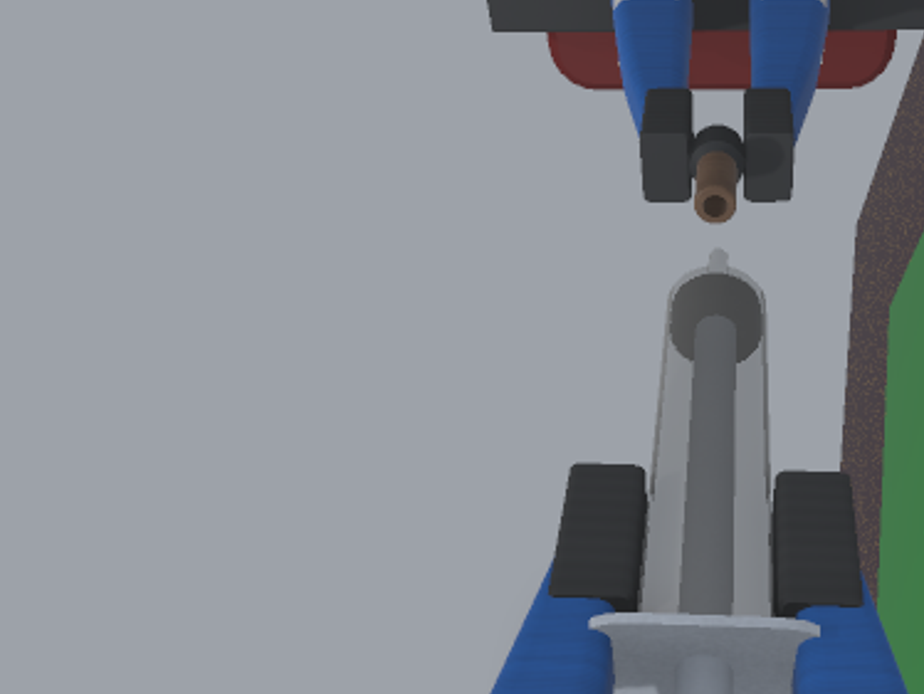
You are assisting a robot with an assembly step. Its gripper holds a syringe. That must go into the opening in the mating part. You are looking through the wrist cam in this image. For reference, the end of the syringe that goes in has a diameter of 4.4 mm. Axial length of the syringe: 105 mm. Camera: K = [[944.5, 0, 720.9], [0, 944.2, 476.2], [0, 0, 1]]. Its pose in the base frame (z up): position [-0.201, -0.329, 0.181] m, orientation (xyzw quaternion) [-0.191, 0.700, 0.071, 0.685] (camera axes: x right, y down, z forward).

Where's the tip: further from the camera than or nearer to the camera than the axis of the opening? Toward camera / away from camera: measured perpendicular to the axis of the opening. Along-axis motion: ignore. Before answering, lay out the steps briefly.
Tip at (718, 256), opening at (715, 206)
Gap along the axis ≈ 12.7 mm
Pushed straight in, it lands at (719, 220)
Its miss has a component of 13.8 px further from the camera
Scale that way ≈ 4.54 px/mm
Offset = 13.8 / 4.54 = 3.0 mm
So: Further
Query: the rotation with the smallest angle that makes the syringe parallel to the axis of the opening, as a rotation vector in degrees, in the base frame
[0, 0, 0]
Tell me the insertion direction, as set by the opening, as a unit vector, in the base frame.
[0.91, -0.42, 0.06]
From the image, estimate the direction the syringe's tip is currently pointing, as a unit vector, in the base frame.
[0.91, -0.42, 0.06]
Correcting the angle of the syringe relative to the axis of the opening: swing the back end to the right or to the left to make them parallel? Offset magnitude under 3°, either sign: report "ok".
ok
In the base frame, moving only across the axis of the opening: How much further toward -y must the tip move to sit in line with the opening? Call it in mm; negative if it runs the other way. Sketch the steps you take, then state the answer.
Move to the right ≈ -1.0 mm, along [0.01, -0.13, -0.99]
Move further from the camera ≈ -3.0 mm, along [0.42, 0.90, -0.11]
y: -1.0 × -0.13 + -3.0 × 0.9 = -2.6 mm
So: 2.6
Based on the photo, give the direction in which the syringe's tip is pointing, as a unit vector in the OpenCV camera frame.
[0.02, -0.72, 0.69]
